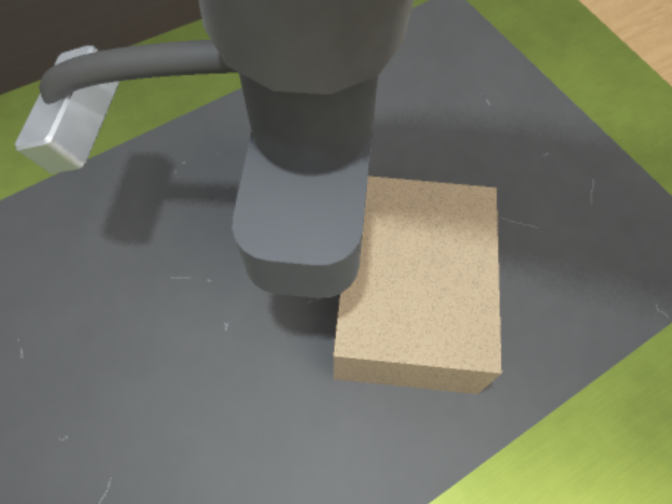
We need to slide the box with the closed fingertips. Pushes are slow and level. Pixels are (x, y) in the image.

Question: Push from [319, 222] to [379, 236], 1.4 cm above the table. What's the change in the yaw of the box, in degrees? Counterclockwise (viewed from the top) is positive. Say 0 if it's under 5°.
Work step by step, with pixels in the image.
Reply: In the image, it goes mostly right.
The center of mass is at [415, 283]. Projected to the push's height, it's at [412, 292].
The push's line passes above the center of mass.
Pushing right, above the center of mass, turns it clockwise.
Answer: -10
